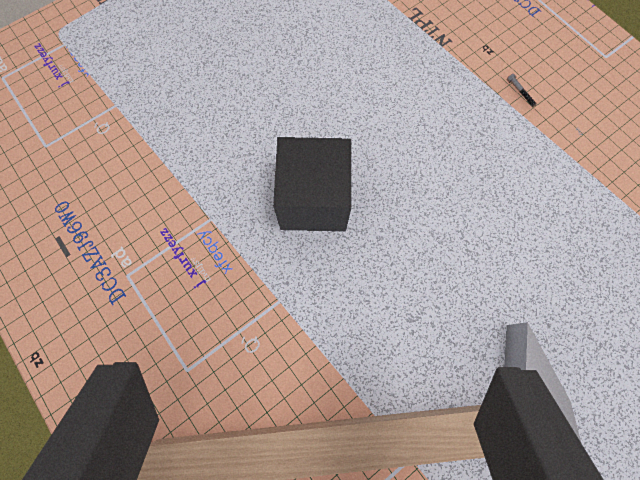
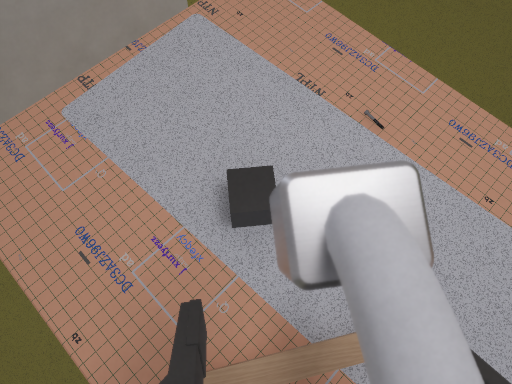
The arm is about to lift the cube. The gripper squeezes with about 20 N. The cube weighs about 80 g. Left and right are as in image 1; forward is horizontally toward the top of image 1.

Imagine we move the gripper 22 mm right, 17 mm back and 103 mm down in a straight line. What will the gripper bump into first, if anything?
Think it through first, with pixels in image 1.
Path of the gripper's tip: [316, 394] to [359, 408]
Height above the table: 138 mm to 35 mm
Nothing is in the way.
Answer: Nothing
